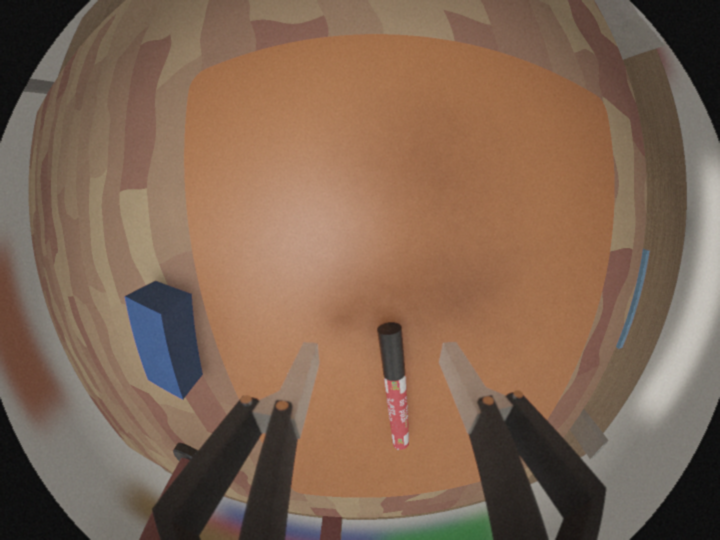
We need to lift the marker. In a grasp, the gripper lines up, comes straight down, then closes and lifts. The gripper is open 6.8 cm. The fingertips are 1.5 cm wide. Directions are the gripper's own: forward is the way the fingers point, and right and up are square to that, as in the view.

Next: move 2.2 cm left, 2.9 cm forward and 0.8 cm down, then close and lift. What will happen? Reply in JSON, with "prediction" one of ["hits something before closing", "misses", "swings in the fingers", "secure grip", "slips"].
{"prediction": "hits something before closing"}

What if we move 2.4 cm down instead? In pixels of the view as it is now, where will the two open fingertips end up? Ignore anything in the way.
(321, 383) and (433, 383)

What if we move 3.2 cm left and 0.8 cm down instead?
(268, 360) and (384, 366)
